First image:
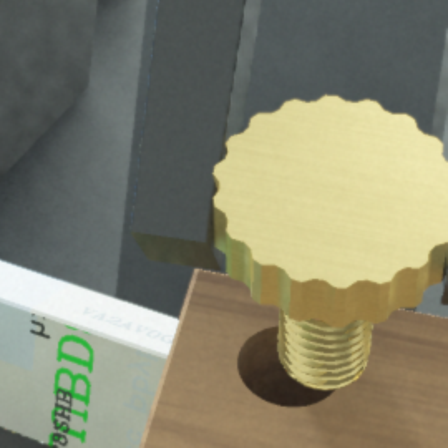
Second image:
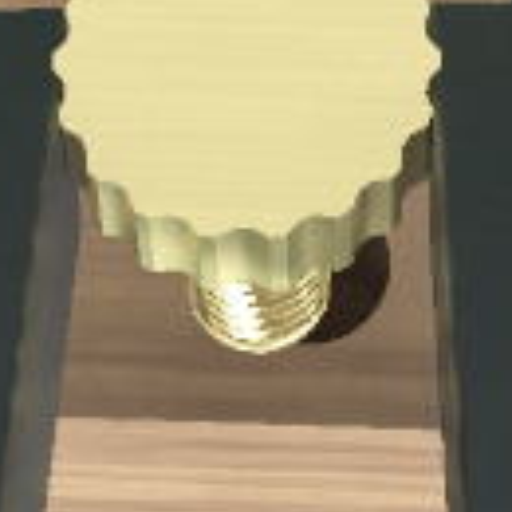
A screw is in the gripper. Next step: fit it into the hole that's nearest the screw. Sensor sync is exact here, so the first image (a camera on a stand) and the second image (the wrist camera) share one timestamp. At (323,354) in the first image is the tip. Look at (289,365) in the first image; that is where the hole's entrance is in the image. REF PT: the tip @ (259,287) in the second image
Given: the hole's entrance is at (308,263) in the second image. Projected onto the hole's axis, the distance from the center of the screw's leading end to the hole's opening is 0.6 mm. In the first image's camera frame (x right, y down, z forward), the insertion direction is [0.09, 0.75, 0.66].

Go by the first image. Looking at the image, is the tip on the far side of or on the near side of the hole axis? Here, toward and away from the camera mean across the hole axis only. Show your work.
The first image: tip at (323,354), hole at (289,365)
The second image: tip at (259,287), hole at (308,263)
Let g be the gap along the axis, d the offset away from the first image's camera, and s the offset to the right in the first image
s ≈ 3.5 mm
In the first image it looks 1.6 mm out along the axis: 0.63 g + 0.78 d - 0.01 s = 1.6
In the second image it looks -1.4 mm out along the axis: 0.37 g - 0.93 d - 0.03 s = -1.4
Solving: g = 0.6 mm, d = 1.6 mm
Answer: Far side
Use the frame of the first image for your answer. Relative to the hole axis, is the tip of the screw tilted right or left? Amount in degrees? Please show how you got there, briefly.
Tip at (323,354)
20 mm back along its center line: (331,245)
If it were straight, that would be at (334,230)
The difference has a component of 1.8 px left
At about 10.0 px/mm, that's 1.8 / 10.0 = 0.2 mm
Its back end leans asin(0.2 / 20) = 1° that way, so its tip points right
Answer: Right, 1°
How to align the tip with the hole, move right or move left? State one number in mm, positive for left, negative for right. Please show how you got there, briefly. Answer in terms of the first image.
Tip at (323,354), hole at (289,365)
Gap along the axis ≈ 0.6 mm
Pushed straight in, it lands at (322,357)
Its miss has a component of 32.5 px right
Scale that way ≈ 9.29 px/mm
Offset = 32.5 / 9.29 = 3.5 mm
Answer: 3.5
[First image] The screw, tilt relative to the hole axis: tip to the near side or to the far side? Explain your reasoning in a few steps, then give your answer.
Tip at (323,354)
20 mm back along its center line: (331,245)
If it were straight, that would be at (334,230)
The difference has a component of 14.9 px to the near side
At about 7.15 px/mm, that's 14.9 / 7.15 = 2.1 mm
Its back end leans asin(2.1 / 20) = 6° that way, so its tip points to the far side
Answer: Far side
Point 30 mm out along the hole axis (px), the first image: (303,174)
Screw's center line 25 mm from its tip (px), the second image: (248,98)
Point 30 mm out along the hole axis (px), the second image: (300,77)
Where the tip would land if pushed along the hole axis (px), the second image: (259,291)
